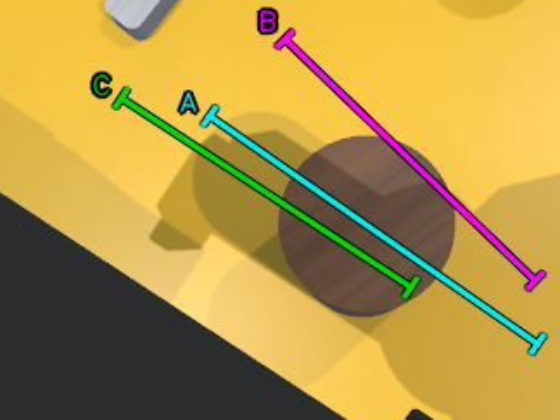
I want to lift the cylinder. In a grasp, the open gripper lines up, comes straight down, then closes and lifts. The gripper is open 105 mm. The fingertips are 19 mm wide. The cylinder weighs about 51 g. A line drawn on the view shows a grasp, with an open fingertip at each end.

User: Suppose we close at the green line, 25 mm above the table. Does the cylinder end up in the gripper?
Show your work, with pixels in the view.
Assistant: Open fingertips: (121, 98) and (411, 287)
Way in: a finger hits the cylinder at (449, 247).
Answer: No
